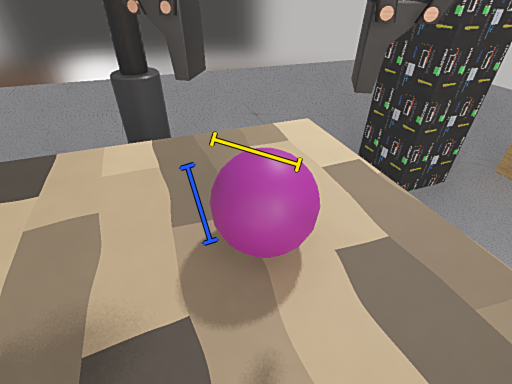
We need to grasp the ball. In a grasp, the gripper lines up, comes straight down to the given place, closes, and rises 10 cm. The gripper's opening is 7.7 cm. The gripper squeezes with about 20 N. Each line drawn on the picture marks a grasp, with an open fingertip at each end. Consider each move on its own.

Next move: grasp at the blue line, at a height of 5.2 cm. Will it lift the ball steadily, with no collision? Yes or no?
No

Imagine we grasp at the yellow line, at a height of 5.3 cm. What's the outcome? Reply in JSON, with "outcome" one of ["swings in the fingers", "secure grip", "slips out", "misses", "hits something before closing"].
{"outcome": "hits something before closing"}
